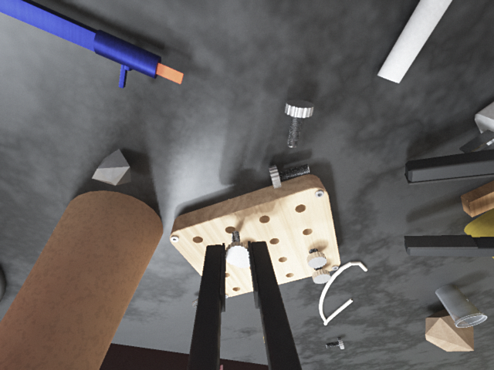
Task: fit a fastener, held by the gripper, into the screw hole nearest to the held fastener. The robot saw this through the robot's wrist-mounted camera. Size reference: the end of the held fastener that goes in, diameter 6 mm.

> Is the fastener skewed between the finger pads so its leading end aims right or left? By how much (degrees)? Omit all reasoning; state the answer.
Left, 1°

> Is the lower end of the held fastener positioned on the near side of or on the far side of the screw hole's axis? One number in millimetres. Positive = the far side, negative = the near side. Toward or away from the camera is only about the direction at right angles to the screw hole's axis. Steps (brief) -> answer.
Leading end at (235, 234), screw hole at (230, 229)
Gap along the axis ≈ 0.8 mm
Pushed straight in, it lands at (235, 233)
Its miss has a component of 3.6 px to the far side
Scale that way ≈ 0.97 px/mm
Offset = 3.6 / 0.97 = 3.7 mm
Final answer: 3.7

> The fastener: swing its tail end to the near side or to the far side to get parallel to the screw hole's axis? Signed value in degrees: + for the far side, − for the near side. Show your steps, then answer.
Leading end at (235, 234)
20 mm back along its center line: (236, 252)
If it were straight, that would be at (236, 258)
The difference has a component of 5.4 px to the near side
At about 0.98 px/mm, that's 5.4 / 0.98 = 5.5 mm
Its tail end leans asin(5.5 / 20) = 16° that way, so its leading end points to the far side
Final answer: 16
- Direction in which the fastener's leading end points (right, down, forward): [-0.09, -0.36, 0.93]
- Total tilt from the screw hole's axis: 16°
